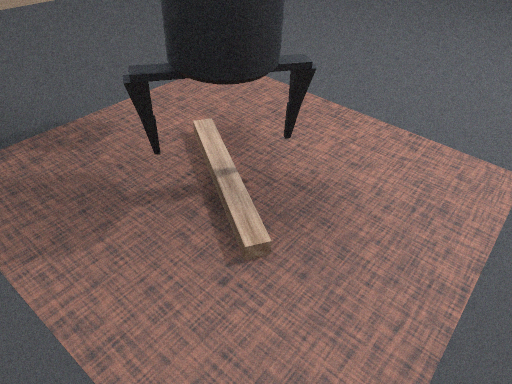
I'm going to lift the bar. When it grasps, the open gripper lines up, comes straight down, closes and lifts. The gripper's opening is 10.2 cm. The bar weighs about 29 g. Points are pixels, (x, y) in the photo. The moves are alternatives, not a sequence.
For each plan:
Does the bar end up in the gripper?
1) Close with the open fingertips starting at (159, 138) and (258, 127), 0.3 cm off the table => Yes.
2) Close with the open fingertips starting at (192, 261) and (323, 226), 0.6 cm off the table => Yes.
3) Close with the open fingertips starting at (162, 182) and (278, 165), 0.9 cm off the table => Yes.
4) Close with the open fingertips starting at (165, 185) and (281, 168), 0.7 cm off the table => Yes.
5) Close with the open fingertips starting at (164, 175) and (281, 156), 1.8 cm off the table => No.
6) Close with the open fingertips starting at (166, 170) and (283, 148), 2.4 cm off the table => No.
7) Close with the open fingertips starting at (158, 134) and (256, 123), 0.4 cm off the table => Yes.
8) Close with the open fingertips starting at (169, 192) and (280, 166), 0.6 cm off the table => Yes.
